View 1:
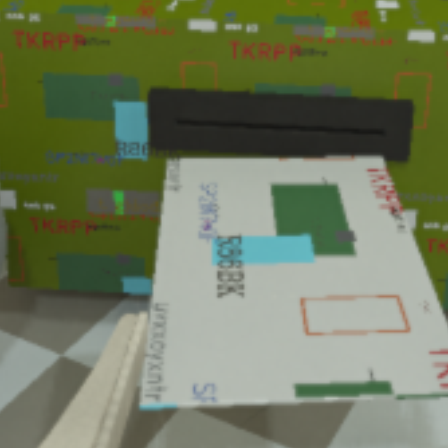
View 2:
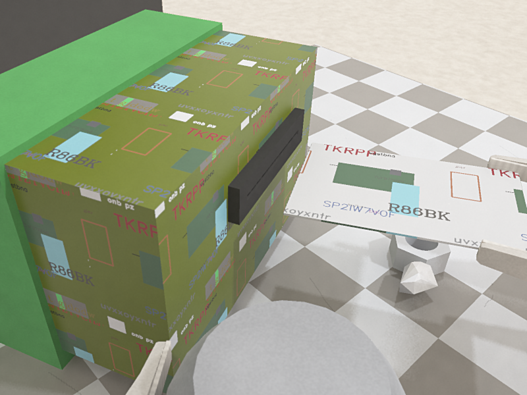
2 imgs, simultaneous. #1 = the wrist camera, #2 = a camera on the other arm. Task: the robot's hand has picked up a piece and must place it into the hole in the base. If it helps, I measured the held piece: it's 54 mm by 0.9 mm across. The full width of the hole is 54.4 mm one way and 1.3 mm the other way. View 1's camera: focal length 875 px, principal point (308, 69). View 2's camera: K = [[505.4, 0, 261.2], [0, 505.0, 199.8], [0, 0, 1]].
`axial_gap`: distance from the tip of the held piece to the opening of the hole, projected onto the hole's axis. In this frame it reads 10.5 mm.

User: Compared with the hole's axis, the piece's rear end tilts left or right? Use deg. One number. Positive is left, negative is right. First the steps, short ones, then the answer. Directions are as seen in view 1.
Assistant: Tip at (276, 159)
50 mm back along its center line: (292, 273)
If it were straight, that would be at (260, 277)
The difference has a component of 30.5 px right
At about 5.02 px/mm, that's 30.5 / 5.02 = 6.1 mm
Its rear end leans asin(6.1 / 50) = 7° that way, so its tip points left
Final answer: -7

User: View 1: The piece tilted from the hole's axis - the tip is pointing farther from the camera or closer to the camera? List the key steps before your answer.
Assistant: If it were straight, the piece would be seen about 28° from end-on
It's seen about 27° from end-on
Its rear end leans 28 - 27 = 1° closer to the camera, so its tip points farther from the camera
Final answer: Farther

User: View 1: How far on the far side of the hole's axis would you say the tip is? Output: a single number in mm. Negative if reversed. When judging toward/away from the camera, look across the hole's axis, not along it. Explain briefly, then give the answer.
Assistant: View 1: tip at (276, 159), hole at (279, 128)
View 2: tip at (298, 174), hole at (275, 161)
Let g be the gap along the axis, d the offset away from view 1's camera, and s the offset to the right in view 1
s ≈ 0.2 mm
In view 1 it looks 7.8 mm out along the axis: 0.44 g + 0.9 d = 7.8
In view 2 it looks 10.5 mm out along the axis: 0.96 g + 0.14 d + 0.25 s = 10.5
Solving: g = 10.4 mm, d = 3.6 mm
Final answer: 3.6
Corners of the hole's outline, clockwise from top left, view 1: (180, 121), (379, 131), (379, 135), (180, 125)
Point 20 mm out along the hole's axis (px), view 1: (274, 165)
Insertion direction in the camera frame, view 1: [0.03, -0.38, 0.93]
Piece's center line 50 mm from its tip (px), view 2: (426, 195)
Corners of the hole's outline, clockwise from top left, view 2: (297, 132), (296, 134), (249, 196), (249, 193)
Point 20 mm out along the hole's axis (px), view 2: (322, 173)
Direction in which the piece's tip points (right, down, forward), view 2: [-0.96, -0.17, 0.21]
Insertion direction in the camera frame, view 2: [-0.92, -0.26, 0.29]
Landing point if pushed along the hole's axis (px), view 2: (274, 168)
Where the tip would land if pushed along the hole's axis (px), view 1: (278, 140)

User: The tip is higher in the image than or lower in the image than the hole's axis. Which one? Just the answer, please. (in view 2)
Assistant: Lower
